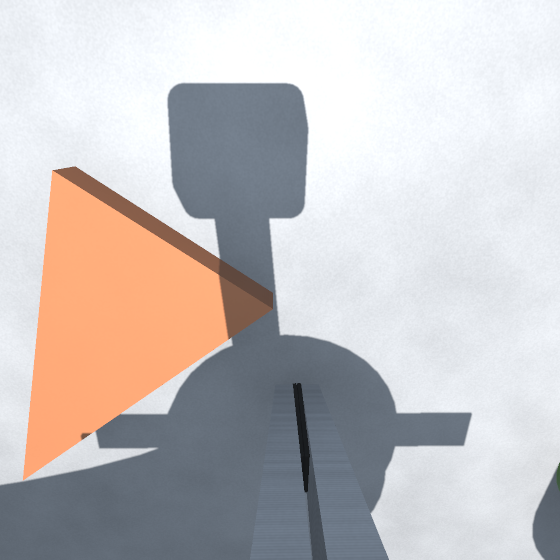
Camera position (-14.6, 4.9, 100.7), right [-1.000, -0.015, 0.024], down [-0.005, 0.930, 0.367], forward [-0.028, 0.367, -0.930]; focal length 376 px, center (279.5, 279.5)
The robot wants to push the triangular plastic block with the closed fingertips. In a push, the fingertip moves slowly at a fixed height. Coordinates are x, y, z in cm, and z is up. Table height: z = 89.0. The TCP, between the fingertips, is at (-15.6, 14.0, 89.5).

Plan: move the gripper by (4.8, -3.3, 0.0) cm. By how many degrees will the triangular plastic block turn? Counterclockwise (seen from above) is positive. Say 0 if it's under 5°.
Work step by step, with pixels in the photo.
The push goes from (296, 399) to (153, 317).
In the photo, it goes mostly left.
The center of mass is at (120, 327).
The push's line passes above the center of mass.
Pushing left, above the center of mass, turns it counterclockwise.
Answer: 23
